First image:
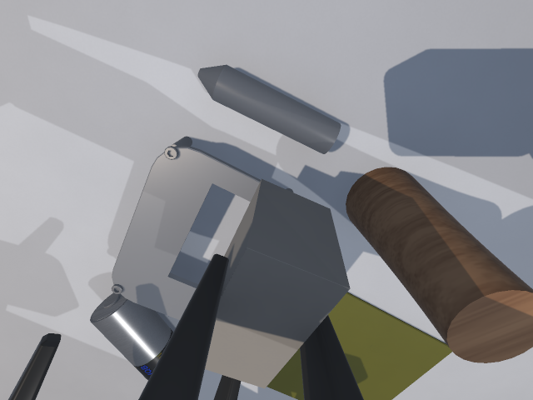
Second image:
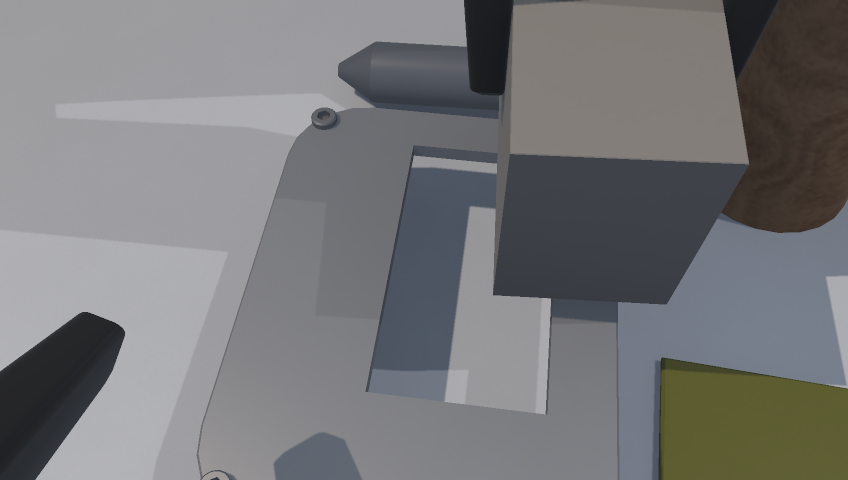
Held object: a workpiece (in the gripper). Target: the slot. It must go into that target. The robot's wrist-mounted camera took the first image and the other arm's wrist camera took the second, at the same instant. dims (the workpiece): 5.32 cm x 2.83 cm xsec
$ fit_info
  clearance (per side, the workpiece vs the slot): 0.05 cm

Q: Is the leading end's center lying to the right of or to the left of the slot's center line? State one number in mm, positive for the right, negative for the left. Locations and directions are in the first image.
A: 20.8
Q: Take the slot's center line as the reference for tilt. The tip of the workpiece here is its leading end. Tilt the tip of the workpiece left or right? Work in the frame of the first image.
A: Left
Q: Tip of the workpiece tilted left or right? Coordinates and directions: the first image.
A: Right
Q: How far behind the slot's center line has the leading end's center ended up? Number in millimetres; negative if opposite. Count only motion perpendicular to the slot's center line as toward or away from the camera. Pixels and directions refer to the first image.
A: -11.4
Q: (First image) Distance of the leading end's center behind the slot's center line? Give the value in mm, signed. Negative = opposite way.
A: -11.4
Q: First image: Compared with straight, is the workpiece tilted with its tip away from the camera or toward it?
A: It's tilted with its tip toward the camera.
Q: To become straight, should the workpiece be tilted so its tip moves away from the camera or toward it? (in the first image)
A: It should be tilted so its tip moves away from the camera.
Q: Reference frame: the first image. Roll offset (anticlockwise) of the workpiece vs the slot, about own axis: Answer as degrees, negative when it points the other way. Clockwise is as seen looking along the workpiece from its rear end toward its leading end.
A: 4
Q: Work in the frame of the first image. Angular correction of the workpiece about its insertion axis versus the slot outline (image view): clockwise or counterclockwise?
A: clockwise
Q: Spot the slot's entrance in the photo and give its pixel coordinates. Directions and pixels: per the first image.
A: x=218, y=246
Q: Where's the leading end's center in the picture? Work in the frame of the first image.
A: x=267, y=245
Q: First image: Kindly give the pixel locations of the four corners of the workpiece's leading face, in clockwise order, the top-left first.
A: x=261, y=178, x=330, y=208, x=271, y=296, x=214, y=275
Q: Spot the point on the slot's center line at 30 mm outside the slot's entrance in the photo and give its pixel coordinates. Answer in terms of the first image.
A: x=203, y=293
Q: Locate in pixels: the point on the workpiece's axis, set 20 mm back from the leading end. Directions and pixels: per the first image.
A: x=263, y=280
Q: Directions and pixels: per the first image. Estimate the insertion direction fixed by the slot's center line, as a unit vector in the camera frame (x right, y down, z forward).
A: [0.02, -0.39, 0.92]
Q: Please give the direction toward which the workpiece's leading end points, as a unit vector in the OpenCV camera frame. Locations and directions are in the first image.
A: [0.07, -0.48, 0.88]
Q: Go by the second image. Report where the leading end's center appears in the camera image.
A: x=575, y=166
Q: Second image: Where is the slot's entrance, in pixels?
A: x=472, y=263
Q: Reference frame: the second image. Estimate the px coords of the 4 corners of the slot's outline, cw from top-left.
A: x=413, y=145, x=559, y=159, x=547, y=414, x=365, y=391
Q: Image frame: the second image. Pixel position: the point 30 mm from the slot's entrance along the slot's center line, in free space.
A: x=481, y=151
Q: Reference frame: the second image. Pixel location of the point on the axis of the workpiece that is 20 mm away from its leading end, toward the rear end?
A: x=593, y=94
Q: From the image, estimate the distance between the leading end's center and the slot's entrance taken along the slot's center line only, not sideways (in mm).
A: 9.5
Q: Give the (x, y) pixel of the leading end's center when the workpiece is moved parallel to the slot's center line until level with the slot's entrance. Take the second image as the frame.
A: x=567, y=199
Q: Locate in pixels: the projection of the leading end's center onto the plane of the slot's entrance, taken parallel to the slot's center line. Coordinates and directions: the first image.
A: x=267, y=233
